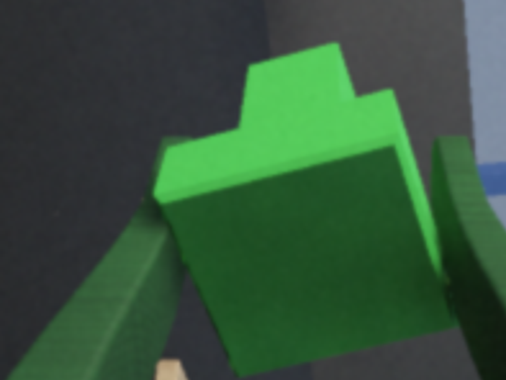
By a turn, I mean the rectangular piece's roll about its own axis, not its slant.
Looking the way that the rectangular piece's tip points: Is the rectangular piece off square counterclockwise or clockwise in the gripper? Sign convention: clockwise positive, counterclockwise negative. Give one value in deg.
-16.8
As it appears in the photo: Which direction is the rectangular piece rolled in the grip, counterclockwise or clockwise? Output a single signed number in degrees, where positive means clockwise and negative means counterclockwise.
-16.8
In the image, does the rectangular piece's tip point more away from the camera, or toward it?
Away
